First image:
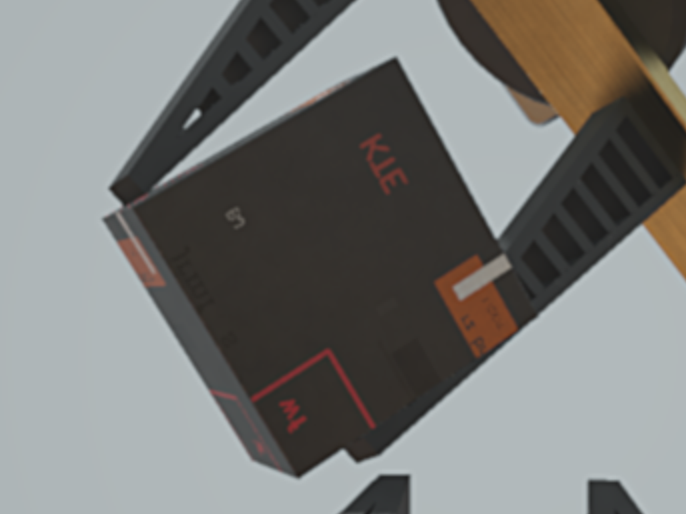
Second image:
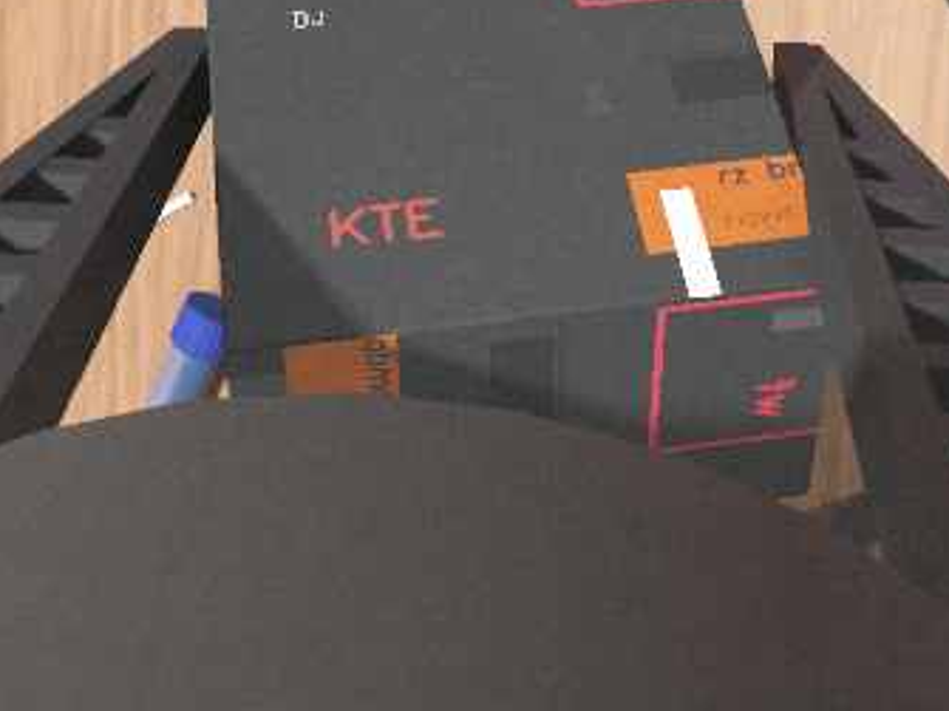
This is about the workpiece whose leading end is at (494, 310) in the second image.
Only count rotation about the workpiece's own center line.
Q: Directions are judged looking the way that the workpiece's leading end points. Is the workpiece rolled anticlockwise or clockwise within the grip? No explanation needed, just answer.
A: anticlockwise

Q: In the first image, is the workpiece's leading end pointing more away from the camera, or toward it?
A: toward
